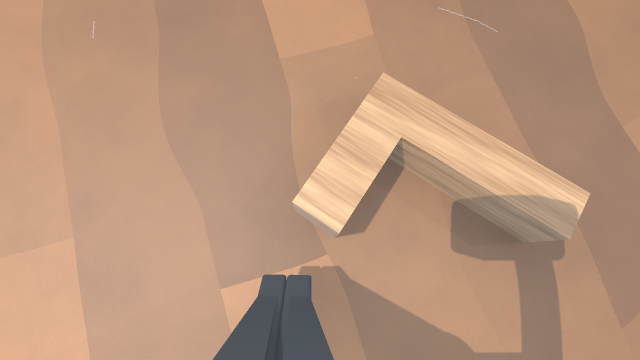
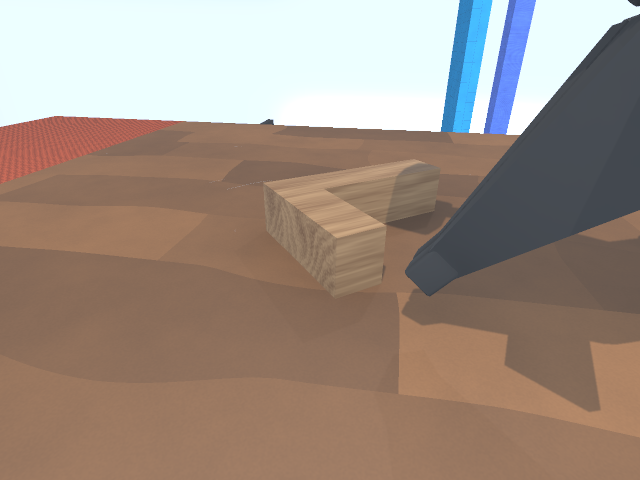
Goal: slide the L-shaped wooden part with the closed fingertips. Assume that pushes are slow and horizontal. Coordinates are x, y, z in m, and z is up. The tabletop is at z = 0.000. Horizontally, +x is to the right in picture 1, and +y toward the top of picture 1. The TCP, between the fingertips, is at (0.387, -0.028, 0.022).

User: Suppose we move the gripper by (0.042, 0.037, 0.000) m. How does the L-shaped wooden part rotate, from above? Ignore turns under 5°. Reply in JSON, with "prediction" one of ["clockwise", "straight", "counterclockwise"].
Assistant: {"prediction": "straight"}

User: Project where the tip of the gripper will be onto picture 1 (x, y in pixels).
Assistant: (392, 191)

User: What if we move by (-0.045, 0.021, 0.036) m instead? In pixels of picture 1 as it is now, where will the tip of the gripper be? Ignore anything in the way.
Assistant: (117, 219)
